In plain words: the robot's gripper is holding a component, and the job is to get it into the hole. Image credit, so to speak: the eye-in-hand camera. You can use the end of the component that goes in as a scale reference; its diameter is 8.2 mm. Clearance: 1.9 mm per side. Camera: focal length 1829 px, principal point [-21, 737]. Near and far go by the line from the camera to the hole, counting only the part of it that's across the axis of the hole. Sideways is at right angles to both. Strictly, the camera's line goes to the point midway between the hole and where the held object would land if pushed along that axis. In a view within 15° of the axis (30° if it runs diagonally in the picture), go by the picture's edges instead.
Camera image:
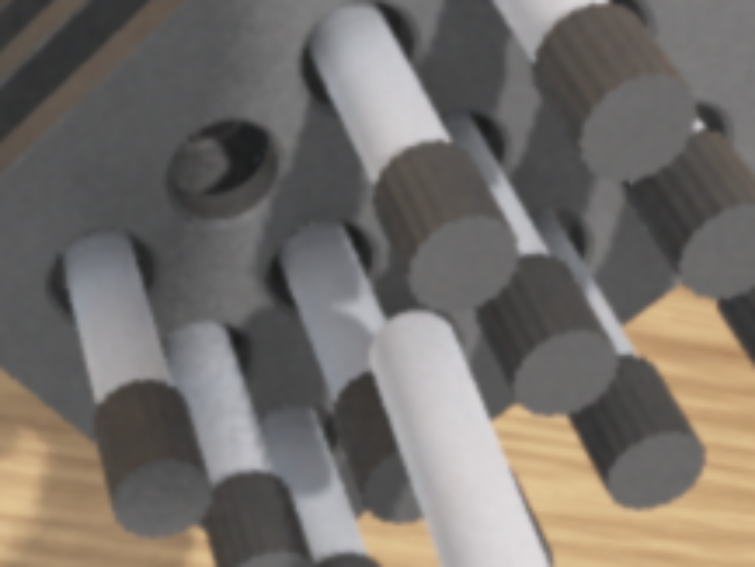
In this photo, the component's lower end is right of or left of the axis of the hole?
Right

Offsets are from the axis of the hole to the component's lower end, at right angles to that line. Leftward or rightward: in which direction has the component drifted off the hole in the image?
Rightward

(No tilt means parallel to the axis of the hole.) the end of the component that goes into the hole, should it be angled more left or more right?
left

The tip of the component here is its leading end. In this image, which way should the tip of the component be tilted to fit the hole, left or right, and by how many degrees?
Left, 2 degrees
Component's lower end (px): [409, 343]
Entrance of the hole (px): [226, 174]
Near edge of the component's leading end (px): [399, 314]
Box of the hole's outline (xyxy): [172, 124, 280, 223]
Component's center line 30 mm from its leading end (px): [487, 548]
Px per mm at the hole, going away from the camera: 7.9
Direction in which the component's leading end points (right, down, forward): [-0.06, -0.73, 0.68]
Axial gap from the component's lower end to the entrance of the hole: 35.6 mm
